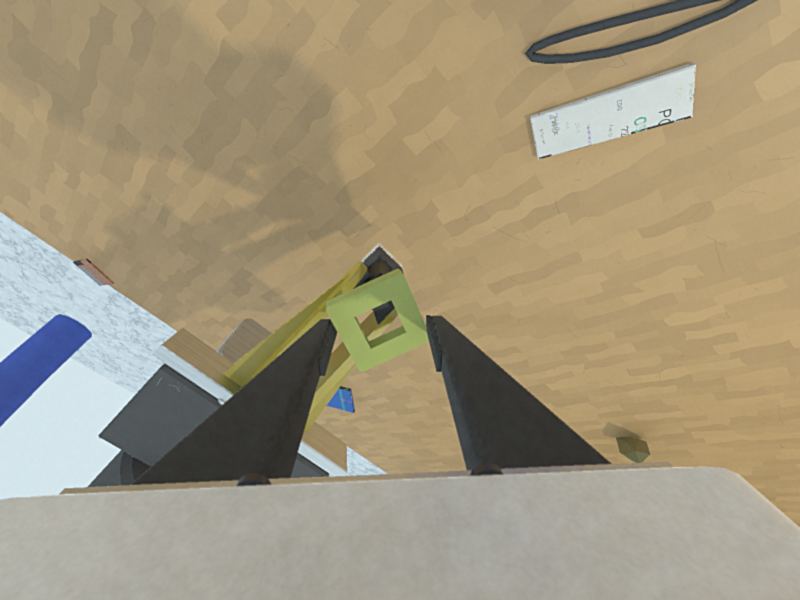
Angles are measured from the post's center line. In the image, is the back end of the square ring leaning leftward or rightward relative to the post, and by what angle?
Rightward, 7°
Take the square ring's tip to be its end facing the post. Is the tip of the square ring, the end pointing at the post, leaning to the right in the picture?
No
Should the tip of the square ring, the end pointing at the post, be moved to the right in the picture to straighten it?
Yes
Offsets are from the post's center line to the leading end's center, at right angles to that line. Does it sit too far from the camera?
Yes.
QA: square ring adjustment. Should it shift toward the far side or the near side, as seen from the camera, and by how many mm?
Near side, 5.6 mm
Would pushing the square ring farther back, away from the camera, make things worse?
Yes
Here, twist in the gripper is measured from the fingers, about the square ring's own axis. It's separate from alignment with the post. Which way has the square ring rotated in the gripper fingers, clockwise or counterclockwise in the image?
Counterclockwise
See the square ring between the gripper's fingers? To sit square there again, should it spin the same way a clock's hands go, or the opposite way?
It should spin the same way as a clock's hands, by 21°.
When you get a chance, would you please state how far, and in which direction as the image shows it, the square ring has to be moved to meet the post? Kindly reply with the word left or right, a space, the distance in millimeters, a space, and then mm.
right 1.3 mm
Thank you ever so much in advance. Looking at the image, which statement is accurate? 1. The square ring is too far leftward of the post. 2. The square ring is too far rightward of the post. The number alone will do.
1
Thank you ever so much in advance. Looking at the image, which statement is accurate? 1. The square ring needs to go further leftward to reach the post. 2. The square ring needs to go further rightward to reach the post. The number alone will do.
2
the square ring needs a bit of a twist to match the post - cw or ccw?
ccw
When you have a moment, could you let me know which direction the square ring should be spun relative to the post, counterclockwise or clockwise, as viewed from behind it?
Counterclockwise
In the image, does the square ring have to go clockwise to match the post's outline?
No.
